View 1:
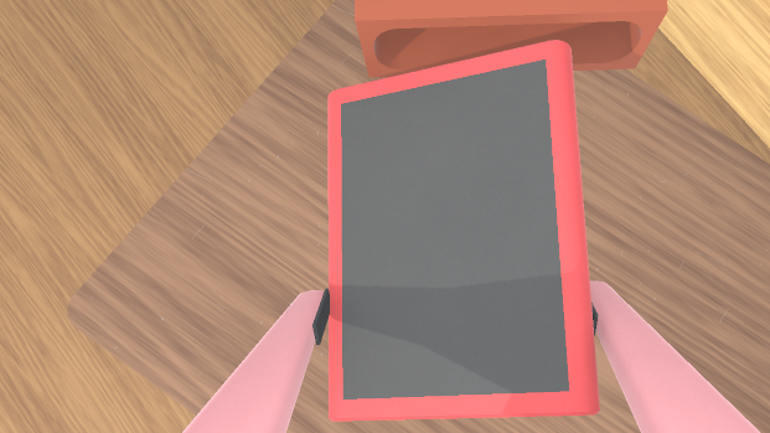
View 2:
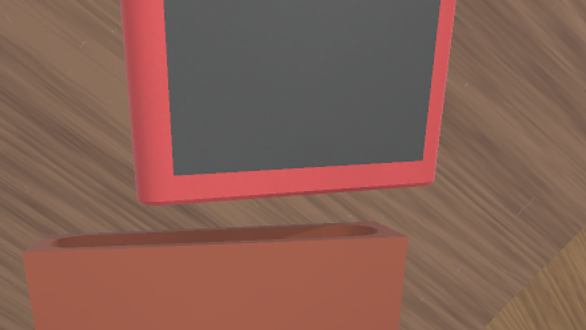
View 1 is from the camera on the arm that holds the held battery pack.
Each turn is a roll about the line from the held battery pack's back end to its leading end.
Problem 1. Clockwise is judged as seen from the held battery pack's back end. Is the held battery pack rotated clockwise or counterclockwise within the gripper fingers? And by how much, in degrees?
17° counterclockwise
